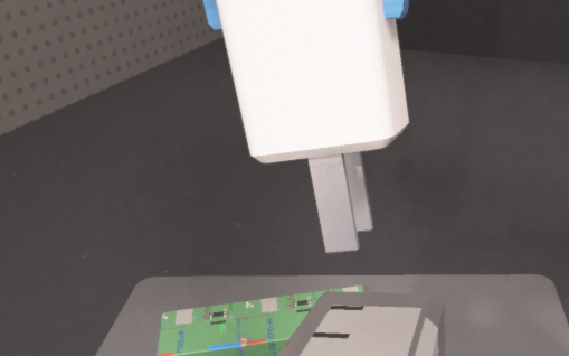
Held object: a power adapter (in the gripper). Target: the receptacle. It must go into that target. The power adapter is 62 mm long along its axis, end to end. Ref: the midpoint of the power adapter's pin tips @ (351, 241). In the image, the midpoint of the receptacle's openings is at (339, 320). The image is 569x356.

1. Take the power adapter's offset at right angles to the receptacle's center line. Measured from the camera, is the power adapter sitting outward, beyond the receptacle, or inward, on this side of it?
Outward
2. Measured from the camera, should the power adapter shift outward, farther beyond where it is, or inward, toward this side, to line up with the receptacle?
Inward
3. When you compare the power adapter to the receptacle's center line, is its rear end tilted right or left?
left
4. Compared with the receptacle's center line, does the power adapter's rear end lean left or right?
left
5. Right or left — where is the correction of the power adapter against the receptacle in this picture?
Left
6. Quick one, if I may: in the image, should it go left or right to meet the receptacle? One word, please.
left
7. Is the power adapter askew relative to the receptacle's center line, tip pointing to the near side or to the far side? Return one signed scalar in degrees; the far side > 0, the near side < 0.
-1
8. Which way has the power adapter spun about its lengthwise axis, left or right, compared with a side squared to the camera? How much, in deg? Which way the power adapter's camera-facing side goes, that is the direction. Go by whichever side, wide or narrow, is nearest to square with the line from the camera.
17 degrees left
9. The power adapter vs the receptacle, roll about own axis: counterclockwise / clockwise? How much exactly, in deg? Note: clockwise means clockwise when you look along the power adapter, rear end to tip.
1 degree clockwise
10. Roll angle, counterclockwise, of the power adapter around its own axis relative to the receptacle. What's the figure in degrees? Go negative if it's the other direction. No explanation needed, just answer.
-1
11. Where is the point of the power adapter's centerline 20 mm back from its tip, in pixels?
(333, 140)
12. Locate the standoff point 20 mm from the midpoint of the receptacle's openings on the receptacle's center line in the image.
(331, 220)
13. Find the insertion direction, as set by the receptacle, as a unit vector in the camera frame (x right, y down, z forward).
[0.05, 0.94, 0.35]
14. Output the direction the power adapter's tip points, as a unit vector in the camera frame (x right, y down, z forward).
[0.16, 0.93, 0.34]
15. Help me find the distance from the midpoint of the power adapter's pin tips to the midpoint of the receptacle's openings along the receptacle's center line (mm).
13.0
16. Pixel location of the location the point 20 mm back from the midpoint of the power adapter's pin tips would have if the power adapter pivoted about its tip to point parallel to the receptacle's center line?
(344, 139)
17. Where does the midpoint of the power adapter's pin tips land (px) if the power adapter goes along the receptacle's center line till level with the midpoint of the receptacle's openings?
(355, 301)
